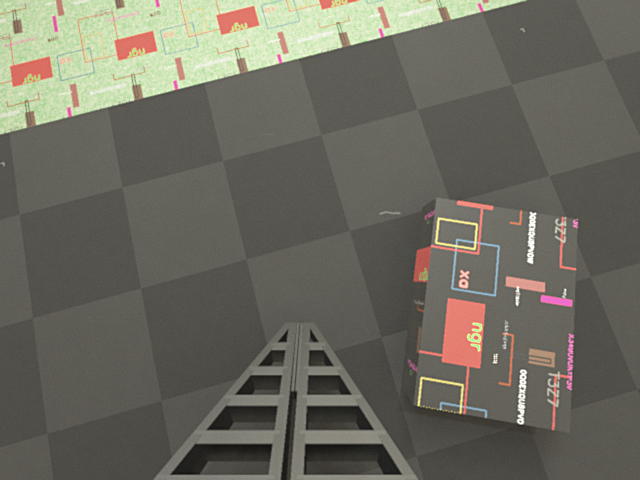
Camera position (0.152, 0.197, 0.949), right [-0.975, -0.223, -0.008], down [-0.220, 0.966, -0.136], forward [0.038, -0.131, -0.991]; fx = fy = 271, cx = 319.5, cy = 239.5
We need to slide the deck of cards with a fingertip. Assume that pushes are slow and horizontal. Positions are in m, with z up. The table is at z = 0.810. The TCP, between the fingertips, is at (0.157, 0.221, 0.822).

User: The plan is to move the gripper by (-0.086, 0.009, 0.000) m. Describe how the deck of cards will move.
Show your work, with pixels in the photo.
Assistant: The push goes from (300, 326) to (487, 393).
In the photo, it goes mostly right.
The center of mass is at (486, 306).
The push's line passes below the center of mass.
Pushing right, below the center of mass, turns it counterclockwise.
Answer: It slides, and turns counterclockwise by about 40° (seen from above).
